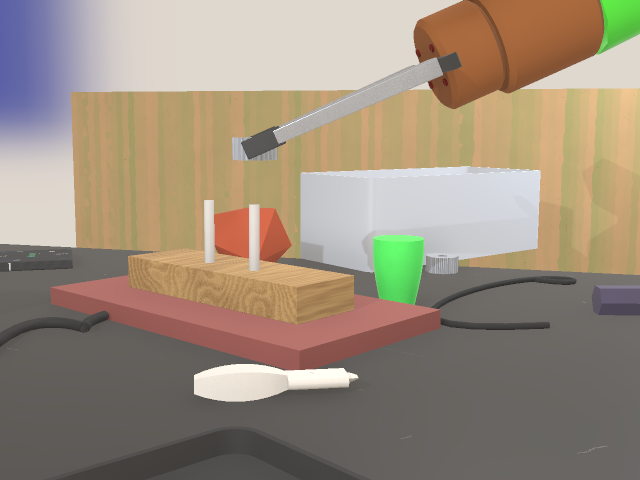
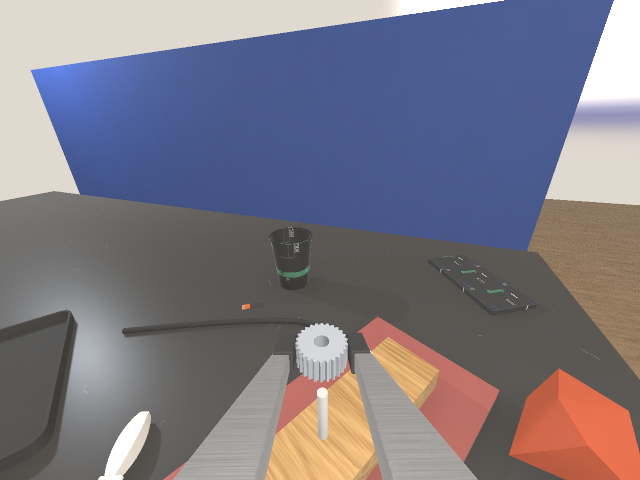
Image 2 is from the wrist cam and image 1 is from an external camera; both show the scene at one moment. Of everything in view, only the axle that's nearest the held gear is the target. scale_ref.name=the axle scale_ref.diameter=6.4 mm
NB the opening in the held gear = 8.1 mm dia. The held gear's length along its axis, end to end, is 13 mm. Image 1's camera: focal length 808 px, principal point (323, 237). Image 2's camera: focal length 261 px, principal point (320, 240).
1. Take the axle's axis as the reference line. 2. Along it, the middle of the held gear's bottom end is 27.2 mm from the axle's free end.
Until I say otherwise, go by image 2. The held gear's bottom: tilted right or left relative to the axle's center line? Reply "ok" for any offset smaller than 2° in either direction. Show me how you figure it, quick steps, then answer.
Bottom at (321, 359)
10 mm back along its center line: (321, 345)
If it were straight, that would be at (321, 345)
The difference has a component of 0.0 px left
At about 1.92 px/mm, that's 0.0 / 1.92 = 0.0 mm
Its tail end leans asin(0.0 / 10) = 0° that way
Answer: ok

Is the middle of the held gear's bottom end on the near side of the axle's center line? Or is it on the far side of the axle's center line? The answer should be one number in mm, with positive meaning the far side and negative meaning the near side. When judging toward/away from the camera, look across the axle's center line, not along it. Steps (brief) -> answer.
Image 2: bottom at (321, 359), axle at (322, 392)
Image 1: bottom at (254, 159), axle at (254, 204)
Let g be the gap along the axis, d the offset away from image 2's camera, and s the offset to the right in image 2
s ≈ 0.0 mm
In image 2 it looks 15.2 mm out along the axis: 0.58 g + 0.81 d = 15.2
In image 1 it looks 27.1 mm out along the axis: 1.0 g + 0.09 s = 27.1
Solving: g = 27.1 mm, d = -0.6 mm
Answer: -0.6

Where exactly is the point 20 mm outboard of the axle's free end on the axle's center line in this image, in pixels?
(321, 368)

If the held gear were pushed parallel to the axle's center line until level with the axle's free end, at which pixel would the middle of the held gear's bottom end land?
(322, 393)

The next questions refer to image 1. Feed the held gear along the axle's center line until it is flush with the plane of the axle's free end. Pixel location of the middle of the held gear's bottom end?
(255, 204)

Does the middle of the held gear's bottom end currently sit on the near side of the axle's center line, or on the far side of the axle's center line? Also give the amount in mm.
0.1 mm to the far side
